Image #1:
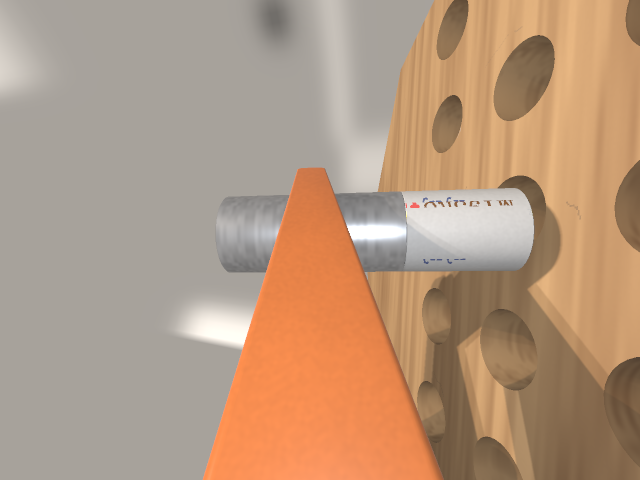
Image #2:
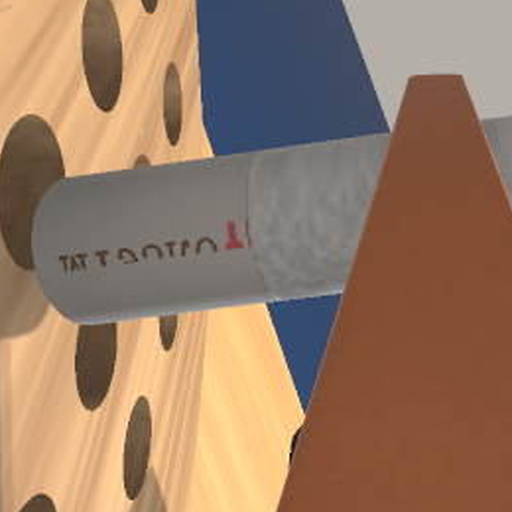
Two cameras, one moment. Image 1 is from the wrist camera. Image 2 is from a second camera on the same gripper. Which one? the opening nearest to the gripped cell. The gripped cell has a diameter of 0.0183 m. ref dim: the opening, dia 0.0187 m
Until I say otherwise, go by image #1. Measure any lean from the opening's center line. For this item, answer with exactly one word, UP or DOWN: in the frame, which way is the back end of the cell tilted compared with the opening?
DOWN

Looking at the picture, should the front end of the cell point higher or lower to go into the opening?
lower

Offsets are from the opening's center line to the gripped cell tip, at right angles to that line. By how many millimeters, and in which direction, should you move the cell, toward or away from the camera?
6.2 mm away from the camera

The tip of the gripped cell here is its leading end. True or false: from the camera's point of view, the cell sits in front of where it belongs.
True

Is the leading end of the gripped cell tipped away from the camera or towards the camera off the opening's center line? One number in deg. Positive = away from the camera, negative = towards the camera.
-15

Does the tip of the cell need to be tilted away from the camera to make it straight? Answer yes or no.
yes

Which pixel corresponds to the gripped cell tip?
(513, 229)

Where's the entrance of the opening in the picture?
(513, 214)

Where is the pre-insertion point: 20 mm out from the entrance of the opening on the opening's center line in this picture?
(437, 208)

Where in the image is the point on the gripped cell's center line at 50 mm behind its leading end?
(291, 233)

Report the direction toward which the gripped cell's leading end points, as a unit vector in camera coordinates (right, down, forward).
[1.00, -0.02, -0.10]

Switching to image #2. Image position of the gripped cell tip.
(81, 250)

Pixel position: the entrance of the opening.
(35, 192)

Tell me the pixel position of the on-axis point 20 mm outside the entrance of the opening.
(210, 196)

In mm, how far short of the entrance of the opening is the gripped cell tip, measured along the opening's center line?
4.8 mm

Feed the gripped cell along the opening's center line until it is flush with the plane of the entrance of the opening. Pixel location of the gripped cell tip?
(38, 250)

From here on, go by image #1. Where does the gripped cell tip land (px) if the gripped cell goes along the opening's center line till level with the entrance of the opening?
(531, 230)
